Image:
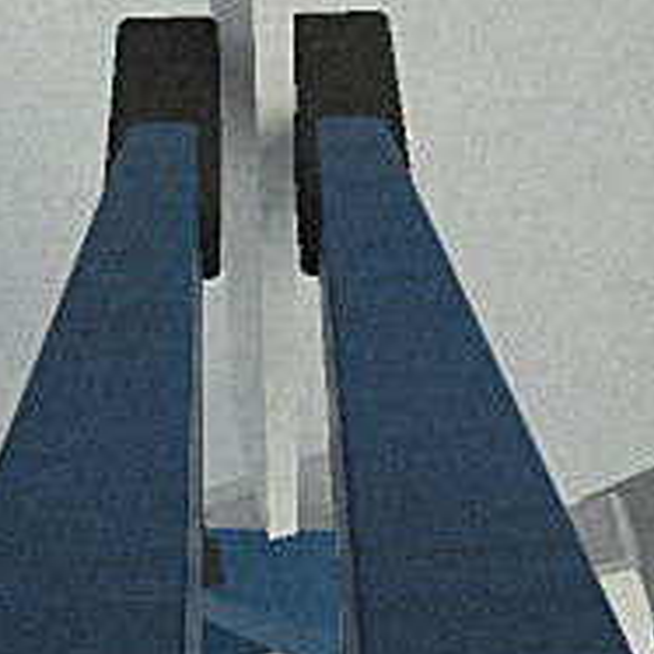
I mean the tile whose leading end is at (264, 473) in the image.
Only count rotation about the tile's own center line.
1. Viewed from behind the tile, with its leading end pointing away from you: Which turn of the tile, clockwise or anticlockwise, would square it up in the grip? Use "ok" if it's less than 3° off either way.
clockwise
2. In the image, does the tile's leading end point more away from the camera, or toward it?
away
